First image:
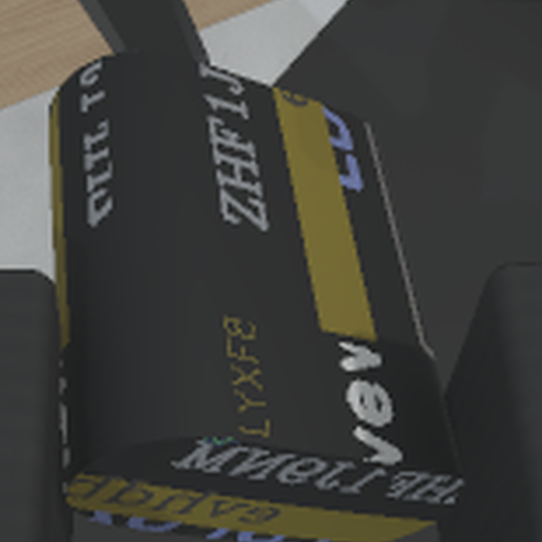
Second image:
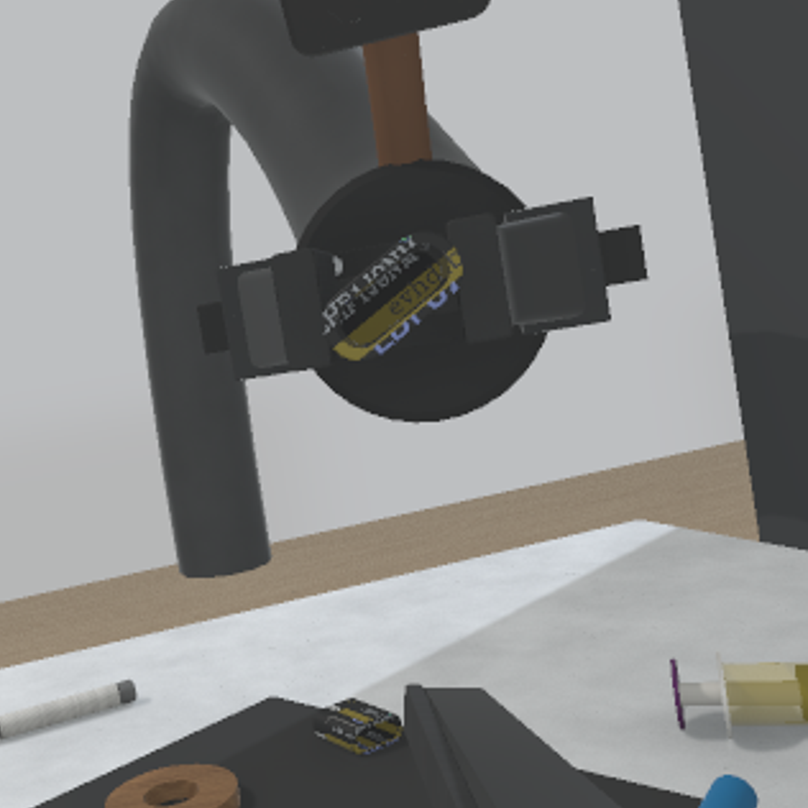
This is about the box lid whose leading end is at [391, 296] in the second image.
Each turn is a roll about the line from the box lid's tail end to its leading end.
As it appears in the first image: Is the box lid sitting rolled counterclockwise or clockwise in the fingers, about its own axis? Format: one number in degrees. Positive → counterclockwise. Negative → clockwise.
-31
